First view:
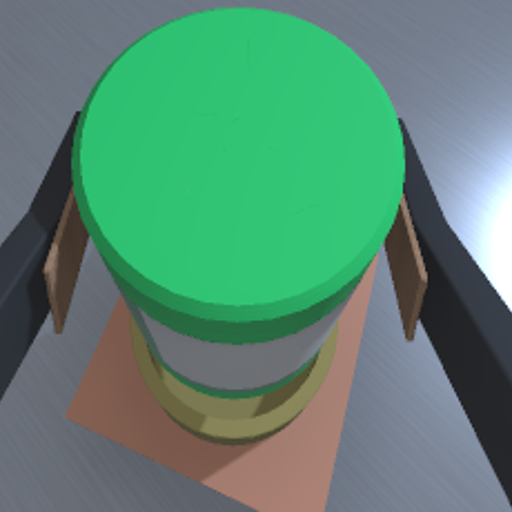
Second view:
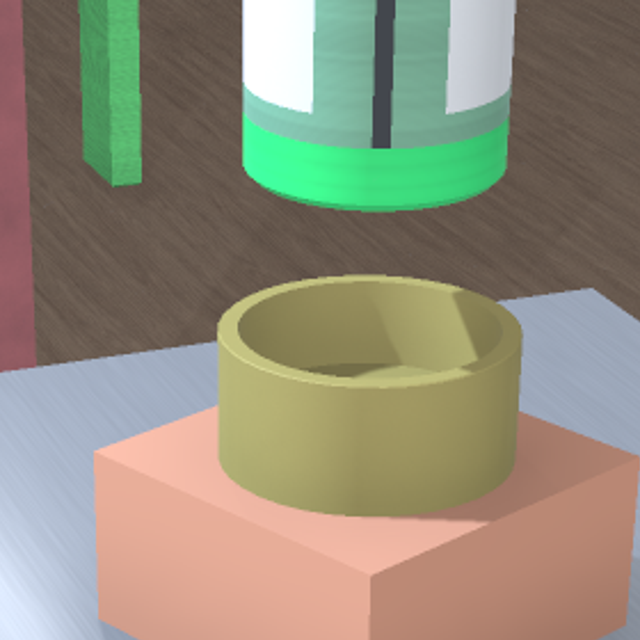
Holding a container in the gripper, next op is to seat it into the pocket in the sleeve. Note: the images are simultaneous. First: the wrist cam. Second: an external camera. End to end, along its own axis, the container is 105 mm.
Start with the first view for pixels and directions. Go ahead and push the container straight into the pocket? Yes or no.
Yes. It's lined up and straight, so push it straight in.
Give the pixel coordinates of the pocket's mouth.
(234, 309)
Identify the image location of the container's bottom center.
(235, 279)
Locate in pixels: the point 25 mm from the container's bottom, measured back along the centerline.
(236, 256)
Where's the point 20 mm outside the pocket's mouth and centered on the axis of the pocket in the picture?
(235, 295)
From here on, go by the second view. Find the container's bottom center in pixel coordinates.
(374, 170)
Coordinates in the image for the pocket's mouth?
(369, 328)
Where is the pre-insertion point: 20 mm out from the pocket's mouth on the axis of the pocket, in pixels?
(372, 253)
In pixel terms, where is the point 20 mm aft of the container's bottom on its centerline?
(376, 90)
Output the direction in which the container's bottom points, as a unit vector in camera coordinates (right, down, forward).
[0.00, 0.85, 0.52]
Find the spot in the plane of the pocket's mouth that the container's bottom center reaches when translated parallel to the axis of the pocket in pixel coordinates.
(369, 327)
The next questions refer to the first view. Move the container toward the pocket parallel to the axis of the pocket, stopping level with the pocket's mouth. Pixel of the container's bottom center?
(234, 309)
